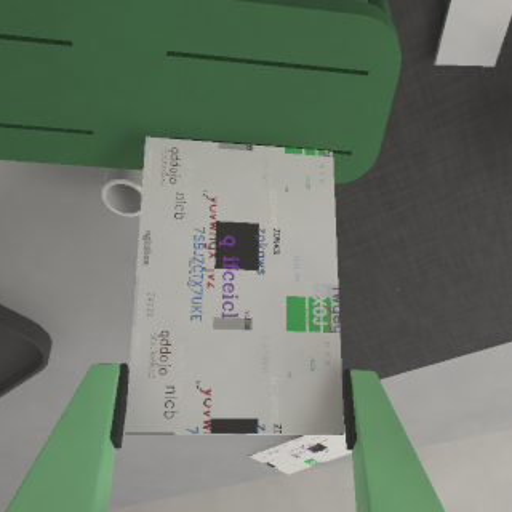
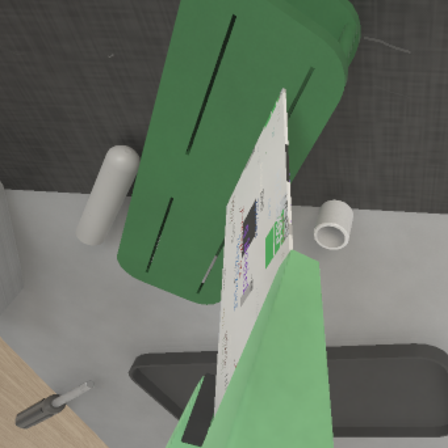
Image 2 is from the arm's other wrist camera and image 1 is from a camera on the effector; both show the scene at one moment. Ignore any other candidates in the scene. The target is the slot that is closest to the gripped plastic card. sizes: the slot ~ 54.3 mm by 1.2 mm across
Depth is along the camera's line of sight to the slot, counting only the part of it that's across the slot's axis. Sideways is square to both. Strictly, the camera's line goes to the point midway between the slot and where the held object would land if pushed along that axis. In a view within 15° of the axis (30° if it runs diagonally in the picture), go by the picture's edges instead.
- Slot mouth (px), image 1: (264,146)
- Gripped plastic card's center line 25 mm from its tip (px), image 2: (251,207)
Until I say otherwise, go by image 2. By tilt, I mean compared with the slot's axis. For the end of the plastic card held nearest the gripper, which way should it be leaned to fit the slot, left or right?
left
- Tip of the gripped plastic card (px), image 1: (241,144)
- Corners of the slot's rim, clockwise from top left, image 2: (309,69), (313,71), (253,187), (250,185)
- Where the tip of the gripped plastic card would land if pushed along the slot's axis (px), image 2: (258,143)
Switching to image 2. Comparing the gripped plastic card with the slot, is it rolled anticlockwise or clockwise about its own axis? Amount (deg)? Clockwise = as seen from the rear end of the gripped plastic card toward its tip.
0°
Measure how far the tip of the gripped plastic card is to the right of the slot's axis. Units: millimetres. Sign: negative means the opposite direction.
-5
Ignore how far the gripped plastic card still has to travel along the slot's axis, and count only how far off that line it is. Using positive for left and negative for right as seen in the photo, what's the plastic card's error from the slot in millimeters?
+5 mm
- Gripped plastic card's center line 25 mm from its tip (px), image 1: (240,219)
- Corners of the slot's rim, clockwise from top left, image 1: (177,137), (348,151), (347,154), (178,141)
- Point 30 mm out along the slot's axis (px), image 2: (254,186)
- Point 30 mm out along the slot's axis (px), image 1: (265,213)
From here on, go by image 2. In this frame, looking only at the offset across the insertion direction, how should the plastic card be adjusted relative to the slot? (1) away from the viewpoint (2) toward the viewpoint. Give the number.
2
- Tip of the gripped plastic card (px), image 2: (252,153)
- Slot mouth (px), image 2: (278,135)
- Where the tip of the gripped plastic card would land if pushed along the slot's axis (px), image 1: (241,130)
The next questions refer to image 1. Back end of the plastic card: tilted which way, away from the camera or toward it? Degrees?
Away from the camera, 16°
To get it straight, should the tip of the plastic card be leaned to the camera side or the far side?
Lean it 16° to the far side.
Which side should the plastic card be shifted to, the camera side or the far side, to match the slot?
The far side, 5 mm.
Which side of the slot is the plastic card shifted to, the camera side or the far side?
The camera side, 5 mm.
